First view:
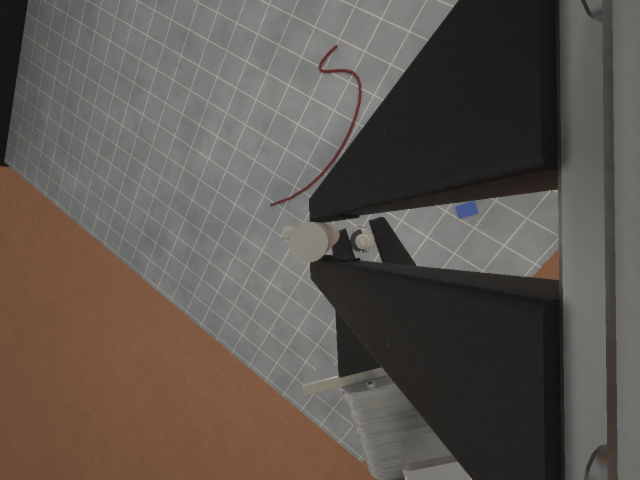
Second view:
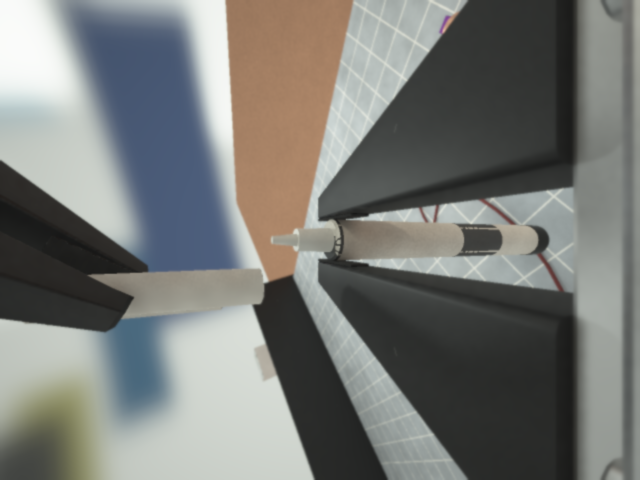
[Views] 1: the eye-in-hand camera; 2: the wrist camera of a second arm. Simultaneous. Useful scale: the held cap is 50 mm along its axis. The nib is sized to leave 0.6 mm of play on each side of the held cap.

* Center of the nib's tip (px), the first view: (363, 243)
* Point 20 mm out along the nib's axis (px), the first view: (364, 247)

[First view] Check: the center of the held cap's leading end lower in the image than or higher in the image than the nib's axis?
Higher

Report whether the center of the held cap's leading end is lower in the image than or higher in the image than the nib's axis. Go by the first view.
Higher

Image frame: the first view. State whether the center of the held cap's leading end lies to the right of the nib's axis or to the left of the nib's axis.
Left

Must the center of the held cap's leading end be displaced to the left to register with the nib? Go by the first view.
No
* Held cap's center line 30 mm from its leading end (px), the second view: (139, 293)
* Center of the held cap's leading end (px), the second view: (260, 285)
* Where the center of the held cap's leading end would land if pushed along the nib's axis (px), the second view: (265, 285)
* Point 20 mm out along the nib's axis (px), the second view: (188, 240)
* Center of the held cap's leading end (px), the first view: (327, 234)

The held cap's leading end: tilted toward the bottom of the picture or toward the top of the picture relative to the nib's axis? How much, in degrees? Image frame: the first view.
0.0 deg
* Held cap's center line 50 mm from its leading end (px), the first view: (308, 242)

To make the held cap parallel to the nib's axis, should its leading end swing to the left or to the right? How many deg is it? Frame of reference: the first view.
0.0 deg
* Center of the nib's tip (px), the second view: (272, 240)
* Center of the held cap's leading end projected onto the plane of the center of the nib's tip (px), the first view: (327, 234)
